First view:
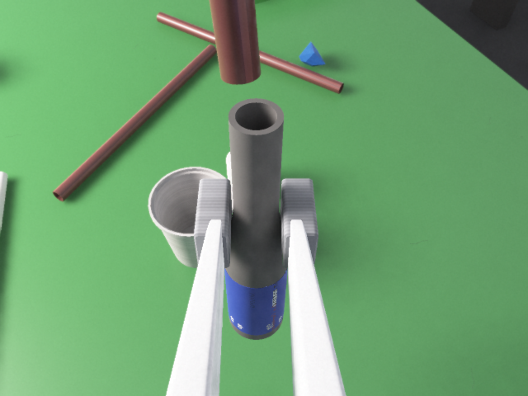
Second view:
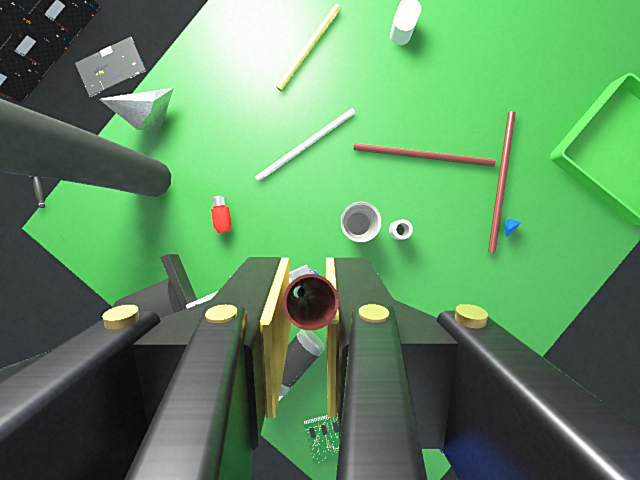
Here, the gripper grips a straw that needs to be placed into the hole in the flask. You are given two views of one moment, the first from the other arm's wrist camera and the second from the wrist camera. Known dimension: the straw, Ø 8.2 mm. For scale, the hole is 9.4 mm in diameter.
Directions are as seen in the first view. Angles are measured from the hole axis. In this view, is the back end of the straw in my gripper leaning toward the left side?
Yes
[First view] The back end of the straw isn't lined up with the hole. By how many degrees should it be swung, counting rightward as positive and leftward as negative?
+4.8°
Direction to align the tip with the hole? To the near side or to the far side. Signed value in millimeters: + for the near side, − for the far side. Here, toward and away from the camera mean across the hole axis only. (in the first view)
-1.2
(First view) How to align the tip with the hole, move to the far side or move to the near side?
far side
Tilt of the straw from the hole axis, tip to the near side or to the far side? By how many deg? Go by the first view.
near side, 7.3°
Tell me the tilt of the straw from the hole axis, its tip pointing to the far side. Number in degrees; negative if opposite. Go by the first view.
-7.3
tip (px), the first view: x=240, y=74
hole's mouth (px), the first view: x=256, y=116
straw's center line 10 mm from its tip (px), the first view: x=235, y=26
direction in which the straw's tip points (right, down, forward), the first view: [0.09, 0.73, 0.67]
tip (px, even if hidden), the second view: x=299, y=291
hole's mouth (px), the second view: x=304, y=292
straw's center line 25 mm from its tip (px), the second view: x=299, y=292
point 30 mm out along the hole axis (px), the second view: x=301, y=300
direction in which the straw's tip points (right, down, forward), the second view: [-0.10, 0.17, 0.98]
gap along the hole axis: 12.1 mm
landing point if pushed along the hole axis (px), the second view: x=300, y=289
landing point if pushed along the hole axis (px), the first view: x=242, y=119
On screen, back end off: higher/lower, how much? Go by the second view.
Higher, 7.4°
